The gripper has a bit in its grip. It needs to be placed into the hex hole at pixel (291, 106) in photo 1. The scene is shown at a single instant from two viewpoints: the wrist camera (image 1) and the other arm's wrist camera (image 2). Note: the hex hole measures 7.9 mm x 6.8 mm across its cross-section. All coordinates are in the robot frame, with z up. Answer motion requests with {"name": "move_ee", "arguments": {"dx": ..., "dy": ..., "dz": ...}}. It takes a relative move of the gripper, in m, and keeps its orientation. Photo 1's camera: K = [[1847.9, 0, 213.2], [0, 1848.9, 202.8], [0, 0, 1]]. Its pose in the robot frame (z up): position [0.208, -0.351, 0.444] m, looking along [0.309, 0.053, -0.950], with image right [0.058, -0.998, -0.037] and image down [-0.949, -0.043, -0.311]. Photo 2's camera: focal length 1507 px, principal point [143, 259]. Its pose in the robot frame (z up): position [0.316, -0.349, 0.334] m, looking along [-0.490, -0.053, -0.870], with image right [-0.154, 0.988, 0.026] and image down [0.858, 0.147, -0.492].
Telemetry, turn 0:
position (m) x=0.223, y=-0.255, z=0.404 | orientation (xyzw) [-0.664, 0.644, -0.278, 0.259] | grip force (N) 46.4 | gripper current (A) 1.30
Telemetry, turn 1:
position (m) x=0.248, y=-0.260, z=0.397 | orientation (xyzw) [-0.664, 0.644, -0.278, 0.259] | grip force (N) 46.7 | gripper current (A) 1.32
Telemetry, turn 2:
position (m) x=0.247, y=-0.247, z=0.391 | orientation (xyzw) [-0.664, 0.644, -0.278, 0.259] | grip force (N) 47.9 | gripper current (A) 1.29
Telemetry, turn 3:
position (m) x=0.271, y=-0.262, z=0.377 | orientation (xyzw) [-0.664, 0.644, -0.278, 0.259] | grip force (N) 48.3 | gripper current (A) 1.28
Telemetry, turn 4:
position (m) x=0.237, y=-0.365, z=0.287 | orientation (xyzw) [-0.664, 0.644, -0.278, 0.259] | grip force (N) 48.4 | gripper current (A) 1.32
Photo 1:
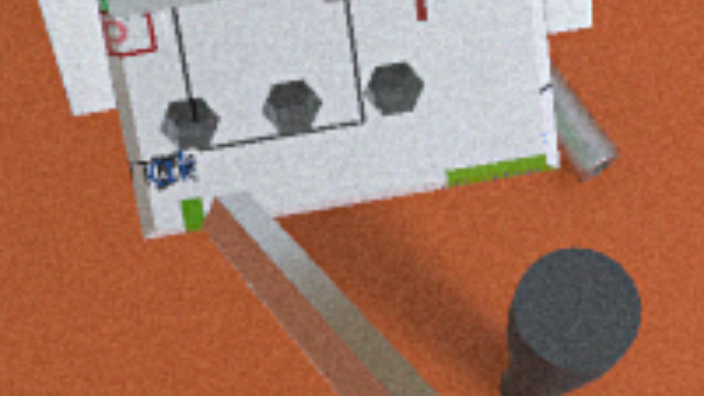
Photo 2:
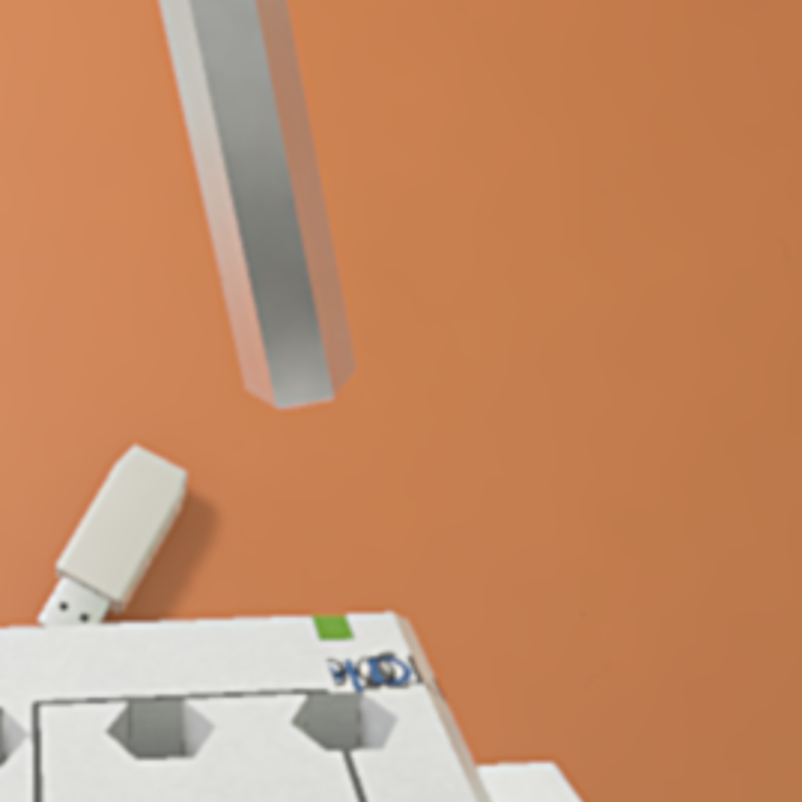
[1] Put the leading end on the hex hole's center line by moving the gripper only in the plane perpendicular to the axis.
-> {"name": "move_ee", "arguments": {"dx": 0.004, "dy": -0.009, "dz": 0.002}}

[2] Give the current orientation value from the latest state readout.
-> [-0.664, 0.644, -0.278, 0.259]
